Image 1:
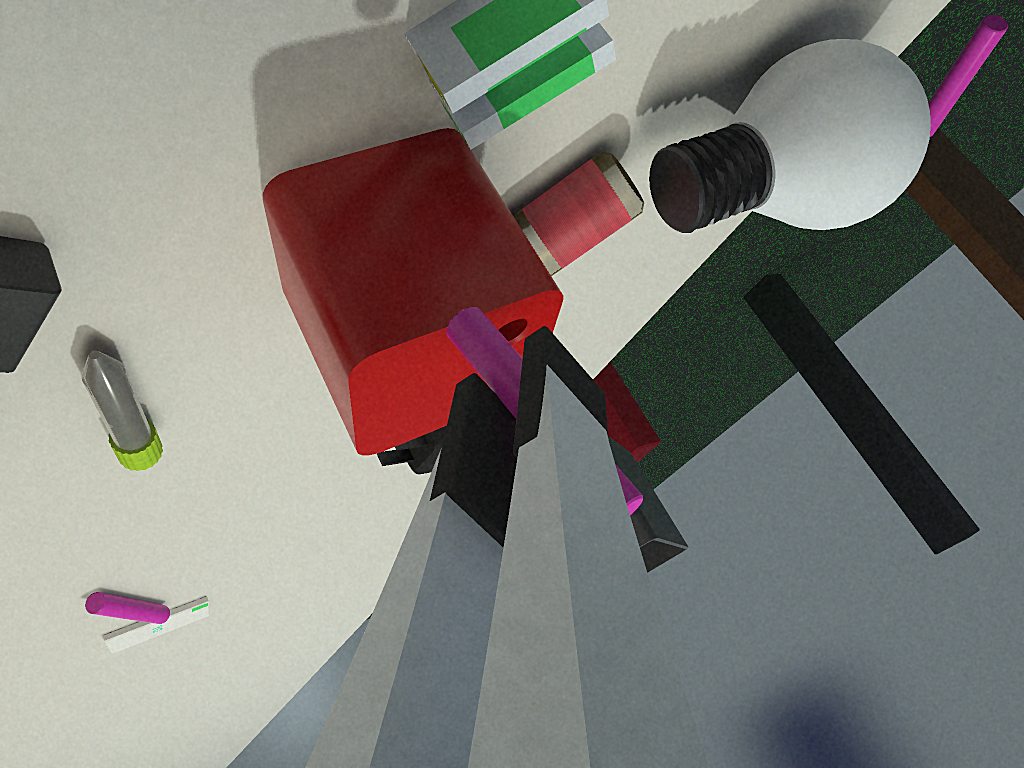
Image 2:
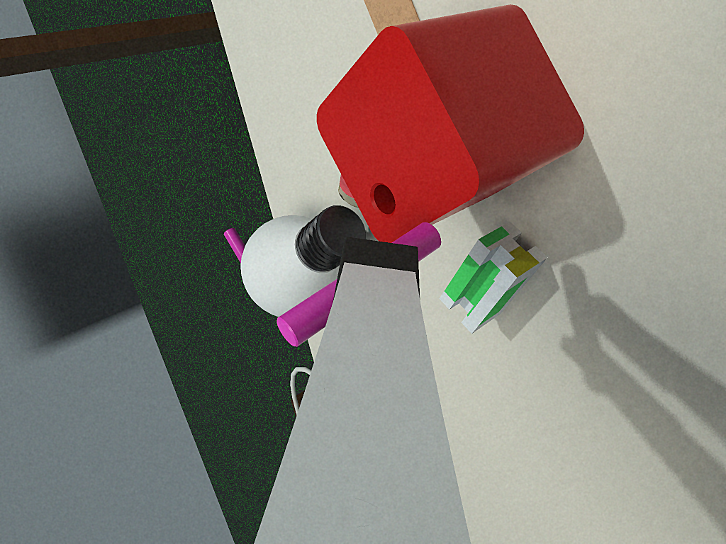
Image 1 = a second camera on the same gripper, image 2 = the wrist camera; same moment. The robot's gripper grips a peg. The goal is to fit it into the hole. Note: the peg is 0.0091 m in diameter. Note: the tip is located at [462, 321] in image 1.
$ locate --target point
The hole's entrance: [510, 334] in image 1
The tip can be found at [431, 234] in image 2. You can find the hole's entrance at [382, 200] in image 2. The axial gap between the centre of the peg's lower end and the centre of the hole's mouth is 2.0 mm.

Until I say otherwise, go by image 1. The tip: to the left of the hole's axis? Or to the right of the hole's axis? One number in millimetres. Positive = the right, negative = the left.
-8.0

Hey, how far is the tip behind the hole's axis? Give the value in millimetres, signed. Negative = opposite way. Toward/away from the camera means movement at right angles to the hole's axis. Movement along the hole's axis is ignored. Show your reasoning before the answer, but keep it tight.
Image 1: tip at [462, 321], hole at [510, 334]
Image 2: tip at [431, 234], hole at [382, 200]
Let g be the gap along the axis, d the offset away from image 1's camera, and s the offset to the right in image 1
s ≈ -8.0 mm
In image 1 it looks -7.6 mm out along the axis: 0.91 g + 0.42 d + 0.01 s = -7.6
In image 2 it looks 15.3 mm across the axis (down is positive): -0.88 d + 0.48 s = 15.3
Solving: g = 1.8 mm, d = -21.8 mm
Answer: -21.8

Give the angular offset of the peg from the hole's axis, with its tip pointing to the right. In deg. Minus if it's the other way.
-10

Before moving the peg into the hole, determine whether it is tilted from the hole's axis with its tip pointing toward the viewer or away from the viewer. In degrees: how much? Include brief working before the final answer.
Tip at [462, 321]
20 mm back along its center line: [517, 386]
If it were straight, that would be at [505, 396]
The difference has a component of 1.6 px toward the viewer
At about 1.78 px/mm, that's 1.6 / 1.78 = 0.9 mm
Its tail end leans asin(0.9 / 20) = 3° that way, so its tip points away from the viewer
Answer: away, 3 degrees
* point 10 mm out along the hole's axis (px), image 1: [529, 367]
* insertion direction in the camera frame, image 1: [-0.46, -0.81, 0.37]
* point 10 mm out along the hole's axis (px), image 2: [359, 210]
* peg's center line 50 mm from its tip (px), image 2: [299, 324]
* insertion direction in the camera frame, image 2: [0.74, -0.38, 0.56]
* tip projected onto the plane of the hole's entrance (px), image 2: [435, 232]
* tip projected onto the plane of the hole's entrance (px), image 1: [458, 314]

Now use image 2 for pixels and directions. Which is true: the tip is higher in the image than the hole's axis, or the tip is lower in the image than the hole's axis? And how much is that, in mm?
lower, 16.3 mm

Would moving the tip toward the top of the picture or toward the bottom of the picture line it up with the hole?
up
